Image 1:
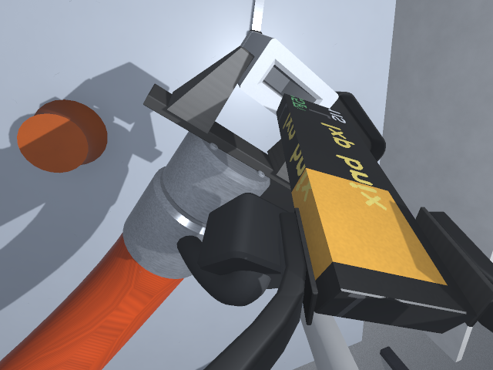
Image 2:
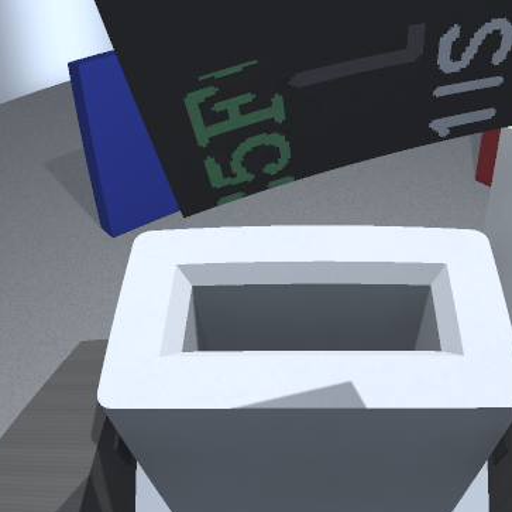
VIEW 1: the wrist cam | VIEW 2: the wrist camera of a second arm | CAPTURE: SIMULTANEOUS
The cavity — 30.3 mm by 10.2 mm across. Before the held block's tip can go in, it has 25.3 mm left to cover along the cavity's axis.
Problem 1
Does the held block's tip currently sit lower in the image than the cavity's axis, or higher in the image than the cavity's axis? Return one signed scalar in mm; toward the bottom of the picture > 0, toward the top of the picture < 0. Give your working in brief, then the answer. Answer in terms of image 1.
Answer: Tip at [310, 112], cavity at [291, 92]
Gap along the axis ≈ 25.3 mm
Pushed straight in, it lands at [293, 97]
Its miss has a component of 5.4 px toward the bottom of the picture
Scale that way ≈ 1.99 px/mm
Offset = 5.4 / 1.99 = 2.7 mm
=> +2.7

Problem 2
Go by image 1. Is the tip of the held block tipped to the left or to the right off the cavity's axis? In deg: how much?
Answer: 9° right

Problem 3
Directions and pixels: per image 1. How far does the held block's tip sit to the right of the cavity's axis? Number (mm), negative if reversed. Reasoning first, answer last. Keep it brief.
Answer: Tip at [310, 112], cavity at [291, 92]
Gap along the axis ≈ 25.3 mm
Pushed straight in, it lands at [293, 97]
Its miss has a component of 2.4 px to the right
Scale that way ≈ 1.86 px/mm
Offset = 2.4 / 1.86 = 1.3 mm
=> +1.3

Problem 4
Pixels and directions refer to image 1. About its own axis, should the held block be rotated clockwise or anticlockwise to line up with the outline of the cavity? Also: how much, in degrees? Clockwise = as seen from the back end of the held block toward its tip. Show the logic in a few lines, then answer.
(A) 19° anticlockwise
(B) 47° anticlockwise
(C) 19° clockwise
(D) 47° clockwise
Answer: Across its tip, its midline runs from [305, 121] to [315, 103]
Matched to the cavity, that would run from [303, 120] to [318, 104]
So it's rolled about 19° anticlockwise
=> C

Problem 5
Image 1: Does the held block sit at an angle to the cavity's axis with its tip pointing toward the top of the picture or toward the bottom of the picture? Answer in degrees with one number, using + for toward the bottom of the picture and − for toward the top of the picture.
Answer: -6

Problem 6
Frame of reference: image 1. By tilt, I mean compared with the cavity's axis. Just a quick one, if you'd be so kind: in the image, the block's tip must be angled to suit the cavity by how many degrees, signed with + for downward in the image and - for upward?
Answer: +6°

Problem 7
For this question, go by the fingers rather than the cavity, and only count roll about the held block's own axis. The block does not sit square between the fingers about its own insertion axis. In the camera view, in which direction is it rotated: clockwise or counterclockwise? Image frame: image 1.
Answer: Clockwise

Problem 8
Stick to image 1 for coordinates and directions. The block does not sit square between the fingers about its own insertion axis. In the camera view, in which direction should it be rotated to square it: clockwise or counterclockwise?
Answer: Counterclockwise
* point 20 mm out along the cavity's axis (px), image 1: [304, 103]
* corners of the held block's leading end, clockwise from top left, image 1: [284, 92], [344, 113], [334, 130], [276, 112]
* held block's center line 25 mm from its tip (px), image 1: [322, 141]
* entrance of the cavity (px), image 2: [311, 305]
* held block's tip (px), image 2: [342, 127]
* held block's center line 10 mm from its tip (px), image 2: [338, 29]
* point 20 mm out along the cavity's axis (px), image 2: [310, 166]
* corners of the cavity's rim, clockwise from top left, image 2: [189, 275], [433, 274], [444, 341], [178, 342]
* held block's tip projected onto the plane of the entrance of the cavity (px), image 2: [334, 314]

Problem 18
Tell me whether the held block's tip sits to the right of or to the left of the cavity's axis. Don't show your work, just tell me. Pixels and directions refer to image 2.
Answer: right
